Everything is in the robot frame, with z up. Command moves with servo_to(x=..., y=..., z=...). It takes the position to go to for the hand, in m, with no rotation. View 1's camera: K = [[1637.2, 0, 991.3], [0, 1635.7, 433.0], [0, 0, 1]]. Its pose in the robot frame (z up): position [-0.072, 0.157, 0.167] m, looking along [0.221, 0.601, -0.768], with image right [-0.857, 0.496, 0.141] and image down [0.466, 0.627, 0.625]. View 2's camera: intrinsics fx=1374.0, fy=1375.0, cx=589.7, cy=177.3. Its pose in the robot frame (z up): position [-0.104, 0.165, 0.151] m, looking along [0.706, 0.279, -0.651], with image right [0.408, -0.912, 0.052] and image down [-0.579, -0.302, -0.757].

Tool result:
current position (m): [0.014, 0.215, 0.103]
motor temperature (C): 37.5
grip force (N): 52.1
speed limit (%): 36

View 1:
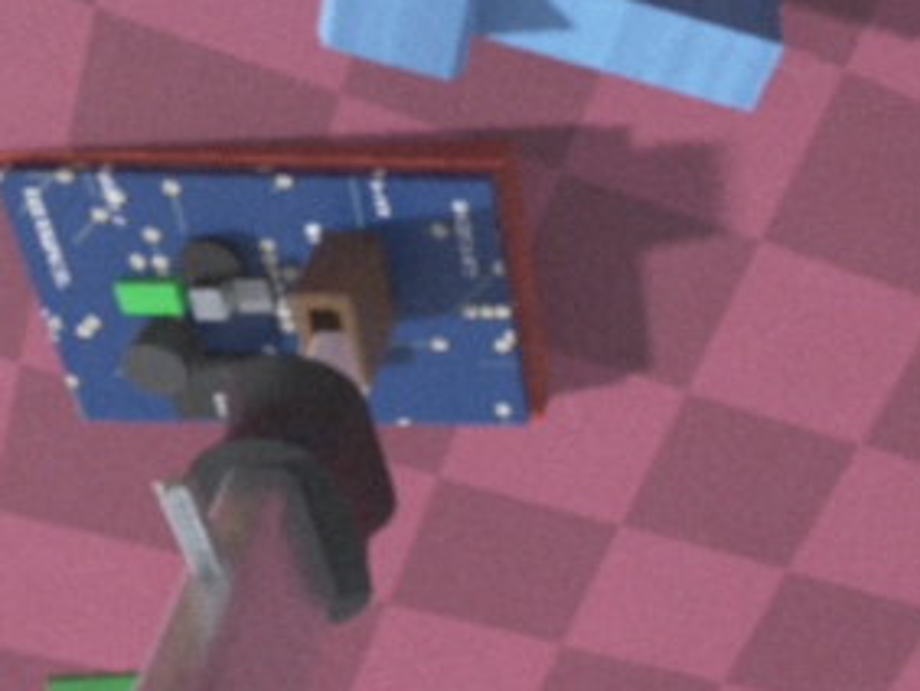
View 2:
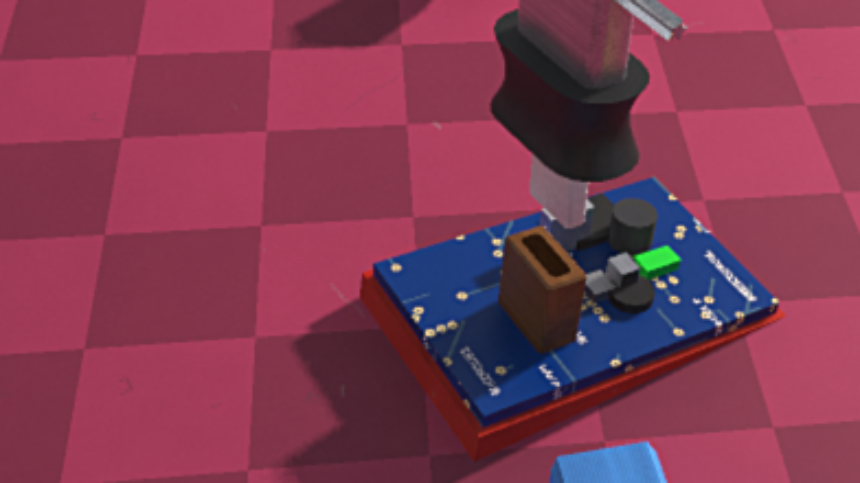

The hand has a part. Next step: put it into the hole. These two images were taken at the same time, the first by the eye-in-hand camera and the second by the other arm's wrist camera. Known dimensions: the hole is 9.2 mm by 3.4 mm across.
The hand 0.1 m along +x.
servo_to(x=0.114, y=0.215, z=0.103)
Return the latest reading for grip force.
52.1 N
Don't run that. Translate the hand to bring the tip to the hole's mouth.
servo_to(x=0.027, y=0.222, z=0.081)
